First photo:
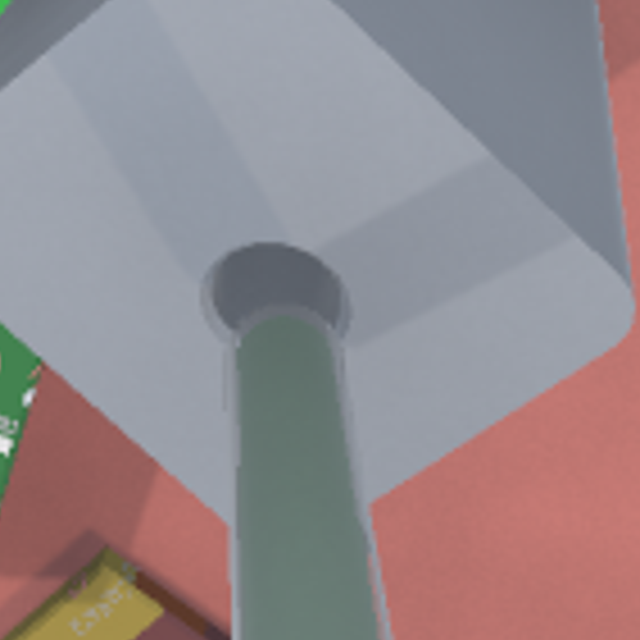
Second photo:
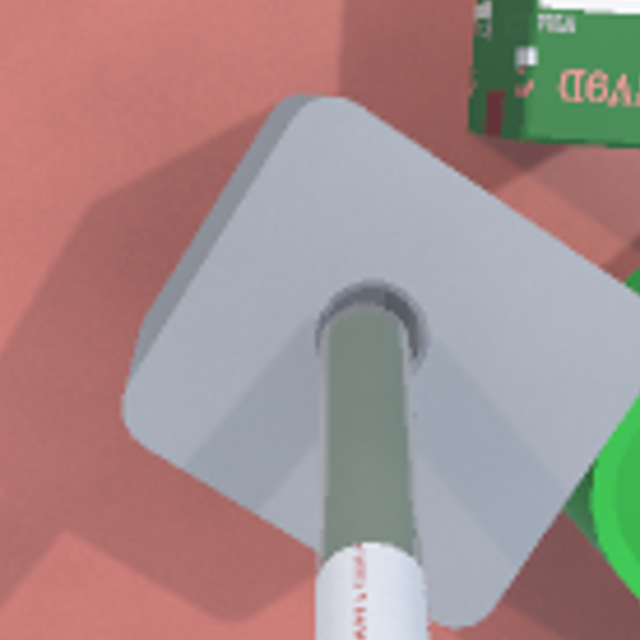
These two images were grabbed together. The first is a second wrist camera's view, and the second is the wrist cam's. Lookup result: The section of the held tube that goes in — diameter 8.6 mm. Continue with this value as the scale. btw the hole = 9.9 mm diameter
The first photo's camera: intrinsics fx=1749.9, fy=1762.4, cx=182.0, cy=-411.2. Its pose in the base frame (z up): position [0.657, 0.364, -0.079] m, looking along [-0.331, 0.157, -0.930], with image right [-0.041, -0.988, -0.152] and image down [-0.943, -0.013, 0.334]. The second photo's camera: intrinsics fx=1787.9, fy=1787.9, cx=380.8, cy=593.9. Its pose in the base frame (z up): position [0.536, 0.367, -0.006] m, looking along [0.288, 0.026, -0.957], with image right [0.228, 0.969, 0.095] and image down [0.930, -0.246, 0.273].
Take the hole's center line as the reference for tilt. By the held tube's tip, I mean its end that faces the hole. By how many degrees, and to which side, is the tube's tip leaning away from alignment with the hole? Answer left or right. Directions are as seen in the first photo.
6 degrees, left
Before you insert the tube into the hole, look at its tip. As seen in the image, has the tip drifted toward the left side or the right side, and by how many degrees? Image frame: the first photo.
The left side, 6 degrees
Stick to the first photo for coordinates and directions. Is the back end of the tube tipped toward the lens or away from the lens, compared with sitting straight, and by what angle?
Toward the lens, 19°
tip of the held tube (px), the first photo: (283,356)
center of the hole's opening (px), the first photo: (275,304)
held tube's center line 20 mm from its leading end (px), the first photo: (298,506)
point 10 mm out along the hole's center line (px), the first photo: (260,407)
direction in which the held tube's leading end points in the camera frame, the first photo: [0.01, -0.02, 1.00]
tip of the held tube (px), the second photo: (364,339)
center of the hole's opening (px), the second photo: (372,338)
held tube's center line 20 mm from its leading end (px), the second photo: (367,444)
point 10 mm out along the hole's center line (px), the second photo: (382,352)
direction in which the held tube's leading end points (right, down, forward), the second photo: [-0.02, -0.58, 0.81]
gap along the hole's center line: 4 mm
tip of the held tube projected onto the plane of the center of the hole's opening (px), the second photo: (360,333)
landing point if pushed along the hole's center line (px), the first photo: (289,313)
